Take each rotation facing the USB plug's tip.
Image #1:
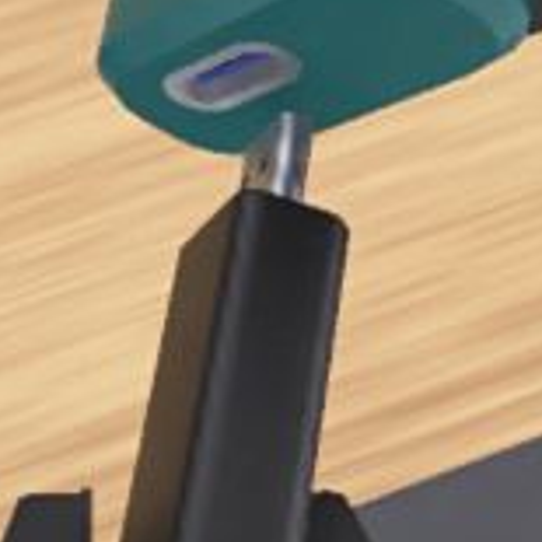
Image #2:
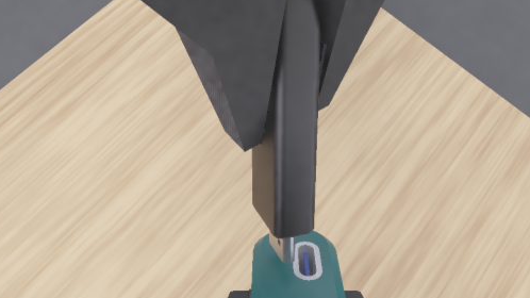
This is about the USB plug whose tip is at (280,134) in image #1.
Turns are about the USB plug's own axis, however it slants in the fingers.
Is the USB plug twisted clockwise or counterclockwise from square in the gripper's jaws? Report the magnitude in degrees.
Counterclockwise, 16°

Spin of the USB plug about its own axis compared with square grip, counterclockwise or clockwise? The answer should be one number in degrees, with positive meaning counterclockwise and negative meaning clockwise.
+16
